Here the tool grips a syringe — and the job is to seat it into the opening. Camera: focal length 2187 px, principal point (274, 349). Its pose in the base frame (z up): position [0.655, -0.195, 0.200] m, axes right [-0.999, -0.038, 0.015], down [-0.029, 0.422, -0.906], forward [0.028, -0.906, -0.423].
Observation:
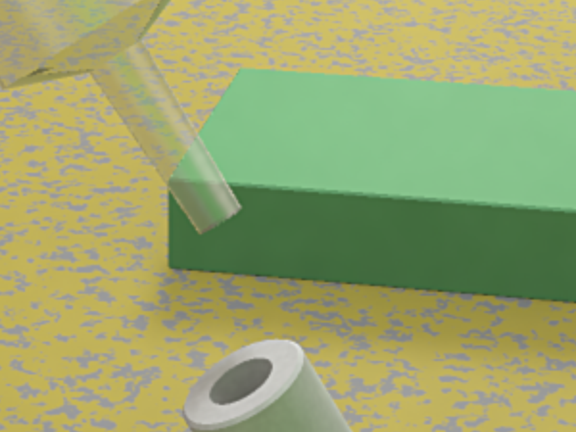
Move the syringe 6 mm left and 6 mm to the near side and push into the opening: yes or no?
No. Swing the syringe's back end 18° to the near side, pivoting on its tip. Then make that move, and guide it straight in.
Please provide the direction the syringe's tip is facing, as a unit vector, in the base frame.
[-0.55, 0.20, -0.81]
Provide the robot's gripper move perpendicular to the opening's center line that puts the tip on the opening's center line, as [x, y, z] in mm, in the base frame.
[3.6, 7.7, -2.9]
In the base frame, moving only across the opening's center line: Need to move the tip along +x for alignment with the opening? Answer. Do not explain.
Yes
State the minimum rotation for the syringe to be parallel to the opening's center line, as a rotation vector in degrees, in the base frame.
[-15, -6, 9]
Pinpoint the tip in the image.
(220, 220)
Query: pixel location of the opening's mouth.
(240, 381)
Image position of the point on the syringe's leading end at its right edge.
(240, 207)
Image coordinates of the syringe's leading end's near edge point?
(221, 222)
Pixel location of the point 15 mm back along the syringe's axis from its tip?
(135, 87)
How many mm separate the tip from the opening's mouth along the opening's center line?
13 mm
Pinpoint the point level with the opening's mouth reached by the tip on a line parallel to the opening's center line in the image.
(281, 321)
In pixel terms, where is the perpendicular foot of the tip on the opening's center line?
(176, 278)
